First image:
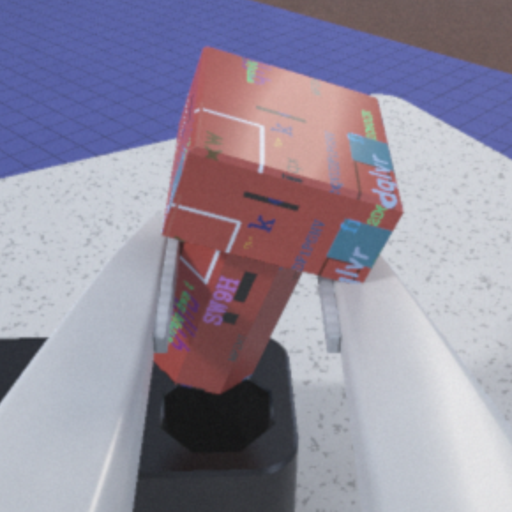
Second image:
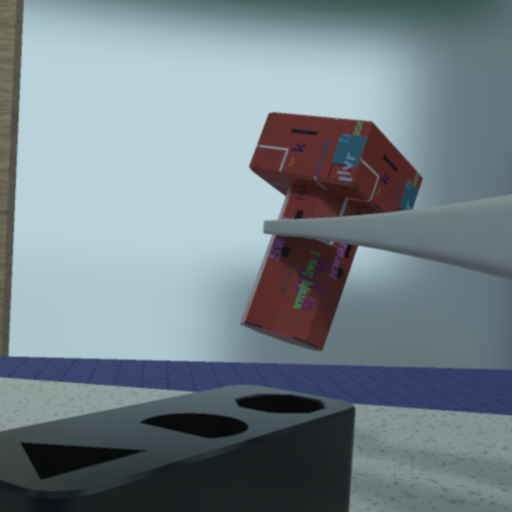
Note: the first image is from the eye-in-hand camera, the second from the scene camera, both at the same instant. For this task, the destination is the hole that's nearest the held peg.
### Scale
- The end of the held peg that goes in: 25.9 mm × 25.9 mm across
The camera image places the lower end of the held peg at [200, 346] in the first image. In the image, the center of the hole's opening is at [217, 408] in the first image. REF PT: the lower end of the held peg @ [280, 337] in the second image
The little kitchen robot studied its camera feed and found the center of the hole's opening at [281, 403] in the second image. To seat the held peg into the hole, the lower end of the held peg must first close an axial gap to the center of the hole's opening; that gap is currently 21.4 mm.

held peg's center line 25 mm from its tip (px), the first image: [231, 273]
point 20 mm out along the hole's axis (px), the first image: [215, 348]
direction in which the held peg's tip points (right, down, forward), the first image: [-0.31, 0.75, 0.59]
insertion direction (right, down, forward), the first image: [0.00, 0.85, 0.52]
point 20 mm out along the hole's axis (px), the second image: [285, 340]
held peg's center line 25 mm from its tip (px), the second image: [306, 263]
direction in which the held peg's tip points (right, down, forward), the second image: [-0.32, 0.93, -0.16]
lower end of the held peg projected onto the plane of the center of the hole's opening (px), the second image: [276, 405]
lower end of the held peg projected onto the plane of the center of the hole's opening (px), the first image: [203, 410]
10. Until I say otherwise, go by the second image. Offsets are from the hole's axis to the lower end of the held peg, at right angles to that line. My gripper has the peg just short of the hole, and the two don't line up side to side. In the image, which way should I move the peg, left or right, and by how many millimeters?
Right, 1.4 mm
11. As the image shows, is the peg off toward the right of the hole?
No
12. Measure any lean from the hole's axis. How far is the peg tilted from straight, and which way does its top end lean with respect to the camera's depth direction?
11 degrees, top end away from the camera
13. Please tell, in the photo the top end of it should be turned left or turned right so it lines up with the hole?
left
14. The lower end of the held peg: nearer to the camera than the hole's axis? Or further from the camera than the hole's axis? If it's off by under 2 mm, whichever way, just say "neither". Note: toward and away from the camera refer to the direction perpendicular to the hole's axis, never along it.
nearer
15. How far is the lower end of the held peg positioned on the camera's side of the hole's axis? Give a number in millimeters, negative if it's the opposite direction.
3.2
